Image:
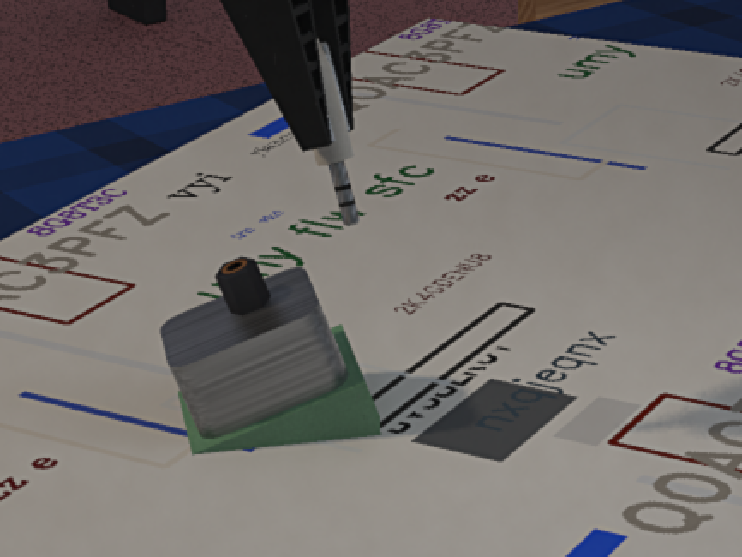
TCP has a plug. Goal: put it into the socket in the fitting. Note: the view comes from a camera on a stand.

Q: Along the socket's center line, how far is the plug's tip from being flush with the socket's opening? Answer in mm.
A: 7.6 mm
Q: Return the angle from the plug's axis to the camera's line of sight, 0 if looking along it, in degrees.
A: 80.7 deg
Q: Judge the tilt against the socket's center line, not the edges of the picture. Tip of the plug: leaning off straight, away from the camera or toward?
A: Toward
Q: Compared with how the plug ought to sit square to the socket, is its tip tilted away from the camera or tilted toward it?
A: Toward it
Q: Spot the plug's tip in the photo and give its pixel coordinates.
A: (352, 224)
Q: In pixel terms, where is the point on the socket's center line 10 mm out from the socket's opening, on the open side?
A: (217, 227)
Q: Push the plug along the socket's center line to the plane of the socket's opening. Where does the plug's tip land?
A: (364, 255)
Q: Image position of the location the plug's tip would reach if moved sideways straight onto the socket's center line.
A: (221, 236)
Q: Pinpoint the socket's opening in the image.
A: (234, 266)
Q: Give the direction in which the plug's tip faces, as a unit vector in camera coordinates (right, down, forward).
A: [0.26, 0.94, 0.21]
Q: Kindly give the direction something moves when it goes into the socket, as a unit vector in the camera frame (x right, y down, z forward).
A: [0.35, 0.83, 0.43]
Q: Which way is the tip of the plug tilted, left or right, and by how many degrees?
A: Left, 7.5 degrees
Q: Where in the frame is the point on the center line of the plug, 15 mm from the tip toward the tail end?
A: (334, 155)
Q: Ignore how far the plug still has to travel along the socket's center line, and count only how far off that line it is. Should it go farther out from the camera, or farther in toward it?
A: Farther out from the camera, 22.4 mm.
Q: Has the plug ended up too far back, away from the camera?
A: No
